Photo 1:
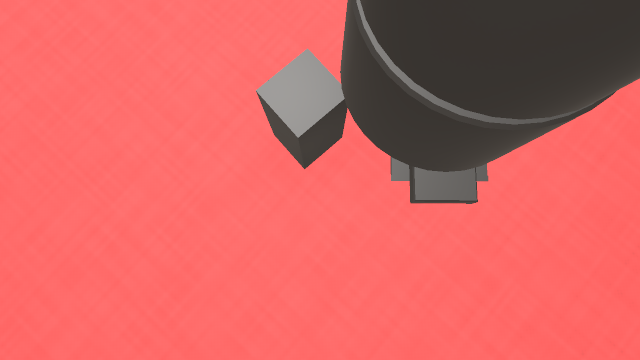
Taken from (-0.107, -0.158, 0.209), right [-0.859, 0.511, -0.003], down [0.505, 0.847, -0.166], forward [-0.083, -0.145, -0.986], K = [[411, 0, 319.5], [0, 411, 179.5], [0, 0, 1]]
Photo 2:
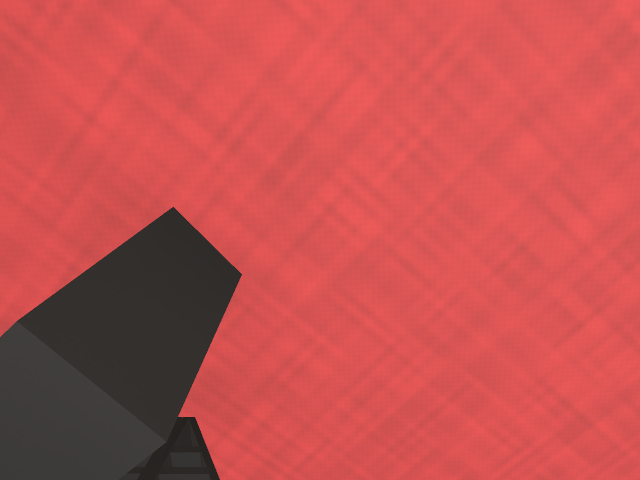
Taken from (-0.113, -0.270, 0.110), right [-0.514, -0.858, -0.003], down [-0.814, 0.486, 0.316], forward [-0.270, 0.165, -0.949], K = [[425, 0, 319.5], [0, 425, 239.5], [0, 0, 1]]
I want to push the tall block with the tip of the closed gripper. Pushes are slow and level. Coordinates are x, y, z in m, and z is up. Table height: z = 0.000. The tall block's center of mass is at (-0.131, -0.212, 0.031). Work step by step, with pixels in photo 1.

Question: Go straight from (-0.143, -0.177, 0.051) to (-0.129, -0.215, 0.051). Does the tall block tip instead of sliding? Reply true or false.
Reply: Center of mass: (305, 117)
Path: (375, 160) to (296, 98)
The push is 0.051 m up, and the edge of the base is 0.013 m past the center of mass.
Tipping takes table friction over about 0.3, and most tables have more.
Answer: true
